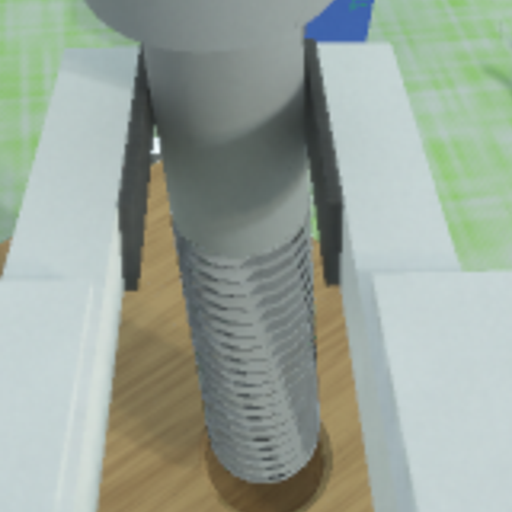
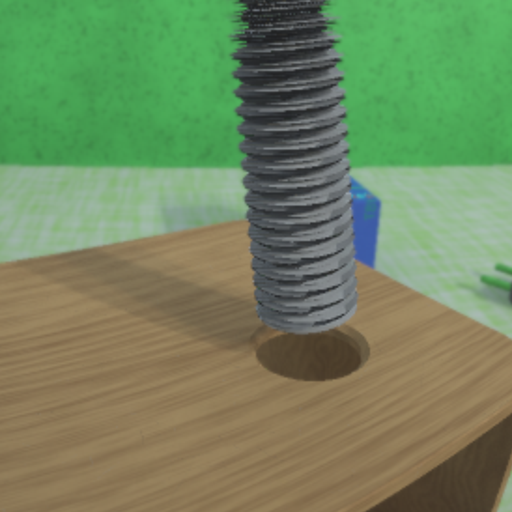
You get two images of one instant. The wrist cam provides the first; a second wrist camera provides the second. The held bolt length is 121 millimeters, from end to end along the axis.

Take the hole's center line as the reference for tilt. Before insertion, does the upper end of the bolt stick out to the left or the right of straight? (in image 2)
left

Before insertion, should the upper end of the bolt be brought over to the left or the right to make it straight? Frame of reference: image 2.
right

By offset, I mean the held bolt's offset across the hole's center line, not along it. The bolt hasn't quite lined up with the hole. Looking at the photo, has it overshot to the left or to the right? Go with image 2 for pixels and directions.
It has overshot to the left.
